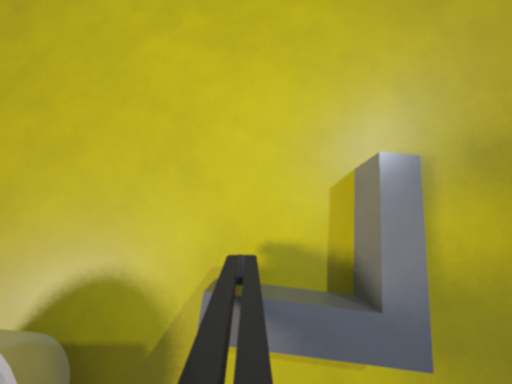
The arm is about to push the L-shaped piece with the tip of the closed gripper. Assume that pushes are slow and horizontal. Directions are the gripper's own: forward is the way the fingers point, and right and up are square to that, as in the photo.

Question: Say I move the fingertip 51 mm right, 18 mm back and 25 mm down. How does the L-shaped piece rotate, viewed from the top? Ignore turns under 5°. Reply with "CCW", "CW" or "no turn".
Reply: CCW

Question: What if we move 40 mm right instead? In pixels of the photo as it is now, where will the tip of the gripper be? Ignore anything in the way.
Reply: (309, 258)

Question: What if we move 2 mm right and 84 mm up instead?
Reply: (239, 105)
